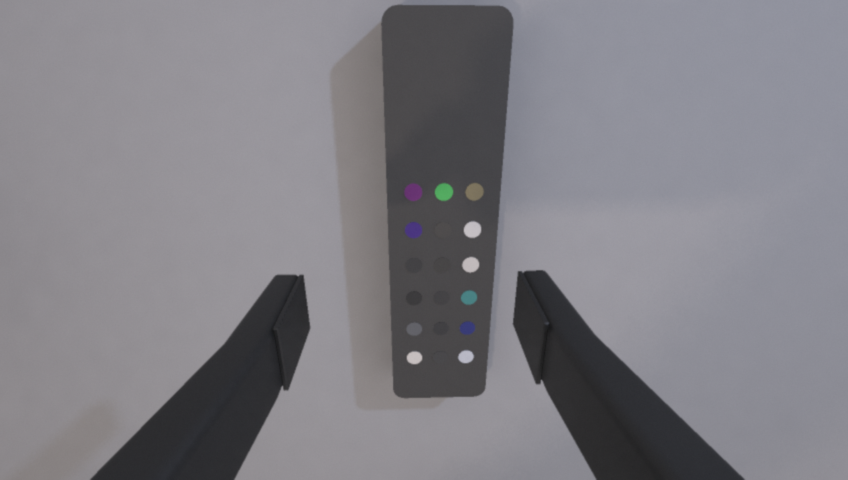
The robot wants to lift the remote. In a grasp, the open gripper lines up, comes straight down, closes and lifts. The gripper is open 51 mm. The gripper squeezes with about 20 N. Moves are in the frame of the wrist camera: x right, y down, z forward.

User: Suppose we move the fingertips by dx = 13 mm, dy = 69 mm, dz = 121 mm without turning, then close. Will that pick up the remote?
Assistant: No

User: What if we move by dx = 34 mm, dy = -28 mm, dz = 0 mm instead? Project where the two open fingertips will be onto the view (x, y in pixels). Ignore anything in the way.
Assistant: (444, 185) and (650, 183)

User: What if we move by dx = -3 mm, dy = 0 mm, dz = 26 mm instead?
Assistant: (322, 290) and (488, 287)

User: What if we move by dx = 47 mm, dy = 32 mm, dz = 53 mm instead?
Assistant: (474, 368) and (611, 364)
